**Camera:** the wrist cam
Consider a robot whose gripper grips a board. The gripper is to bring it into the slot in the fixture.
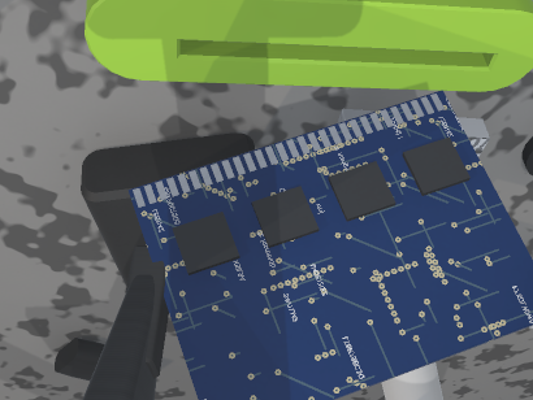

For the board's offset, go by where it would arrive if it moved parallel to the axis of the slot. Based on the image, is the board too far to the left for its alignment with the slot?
Yes
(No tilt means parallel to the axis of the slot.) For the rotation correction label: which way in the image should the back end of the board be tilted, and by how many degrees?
Left, 12°
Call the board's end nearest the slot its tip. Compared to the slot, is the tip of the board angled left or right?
Left.
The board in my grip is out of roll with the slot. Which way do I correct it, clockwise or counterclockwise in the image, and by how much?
Clockwise, by 10°.
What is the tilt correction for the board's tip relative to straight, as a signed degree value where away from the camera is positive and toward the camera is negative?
+15°
